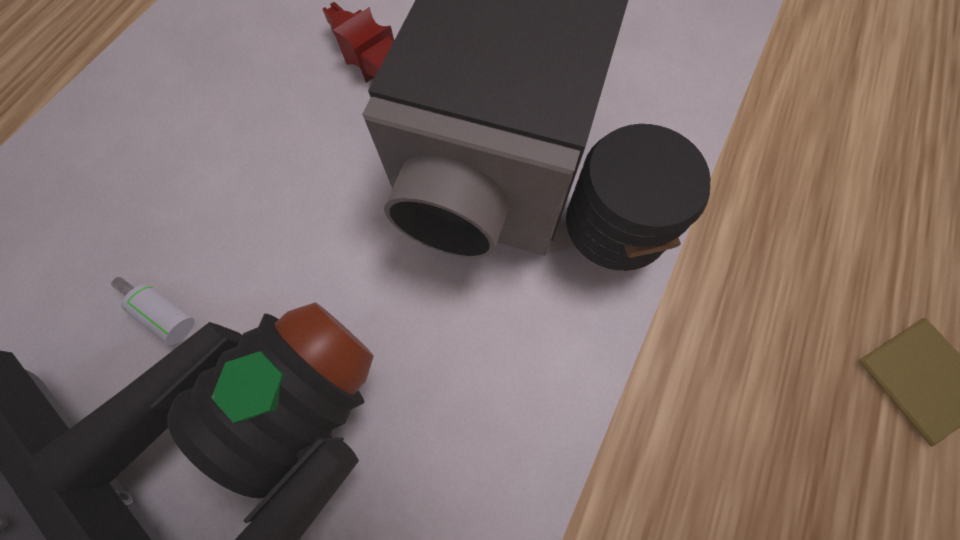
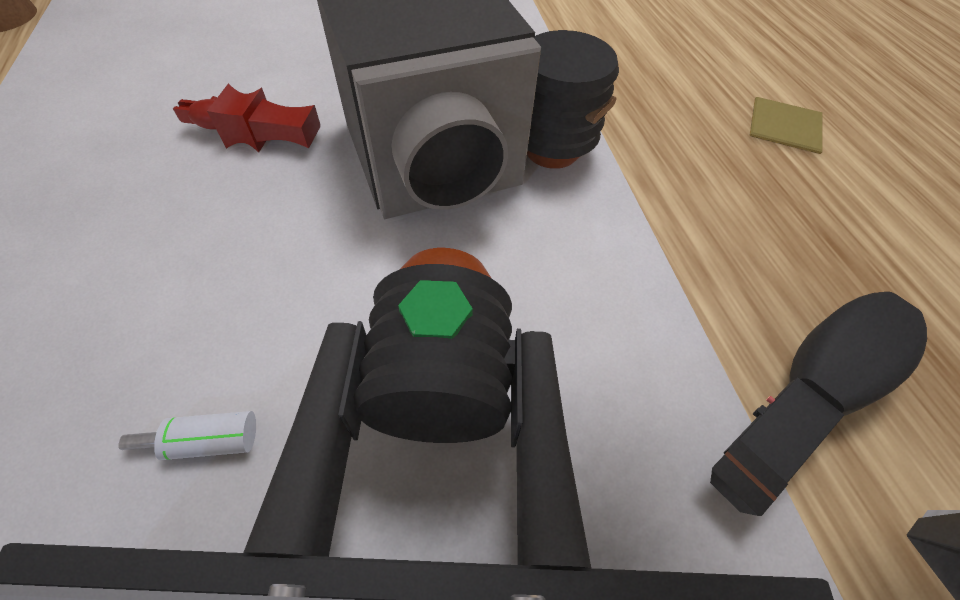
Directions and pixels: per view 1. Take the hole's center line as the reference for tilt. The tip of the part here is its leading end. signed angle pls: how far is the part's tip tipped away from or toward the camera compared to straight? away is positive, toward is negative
-7°
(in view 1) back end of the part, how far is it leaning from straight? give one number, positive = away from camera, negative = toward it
+7°
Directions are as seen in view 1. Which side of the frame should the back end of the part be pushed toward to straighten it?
Right
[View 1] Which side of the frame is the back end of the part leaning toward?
Left
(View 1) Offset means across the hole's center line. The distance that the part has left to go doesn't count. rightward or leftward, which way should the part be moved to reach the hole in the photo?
rightward
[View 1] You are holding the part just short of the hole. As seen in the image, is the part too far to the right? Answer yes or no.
No
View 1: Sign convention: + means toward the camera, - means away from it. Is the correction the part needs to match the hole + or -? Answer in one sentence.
The correction is +.
